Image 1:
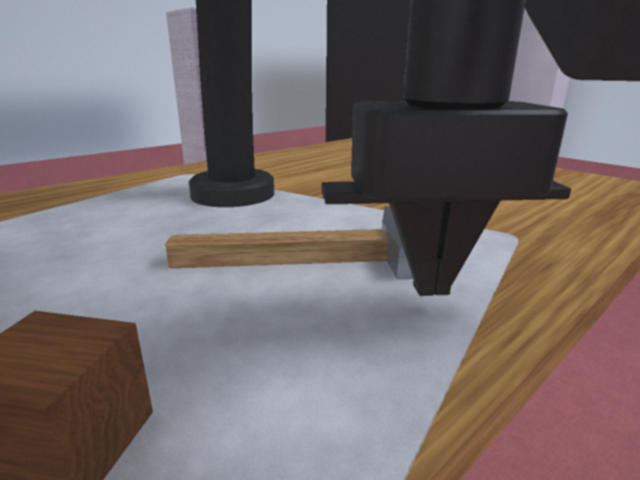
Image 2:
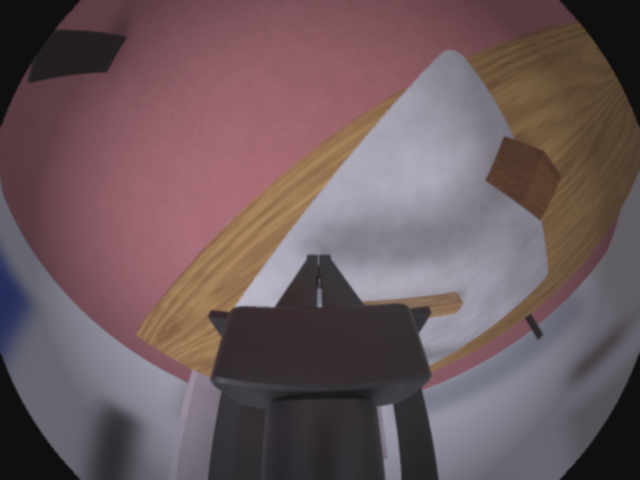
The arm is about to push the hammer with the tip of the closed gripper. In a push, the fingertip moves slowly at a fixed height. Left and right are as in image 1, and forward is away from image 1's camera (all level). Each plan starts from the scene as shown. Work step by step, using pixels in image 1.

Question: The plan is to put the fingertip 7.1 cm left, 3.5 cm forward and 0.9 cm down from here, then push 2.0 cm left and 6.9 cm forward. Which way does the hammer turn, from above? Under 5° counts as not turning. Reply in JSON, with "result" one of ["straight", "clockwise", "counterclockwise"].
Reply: Center of mass: (388, 242)
Path: (307, 274) to (285, 235)
Looking along the push, its line passes 6.6 cm left of the center of mass.
Pushing on the left turns it clockwise.
Answer: {"result": "clockwise"}

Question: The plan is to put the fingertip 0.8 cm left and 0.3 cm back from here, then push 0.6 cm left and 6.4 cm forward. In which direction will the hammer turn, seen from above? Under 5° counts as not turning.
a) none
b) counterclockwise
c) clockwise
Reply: Center of mass: (388, 242)
Path: (417, 293) to (390, 247)
Looking along the push, its line passes 0.2 cm left of the center of mass.
That leaves almost no lever to turn it.
Answer: a
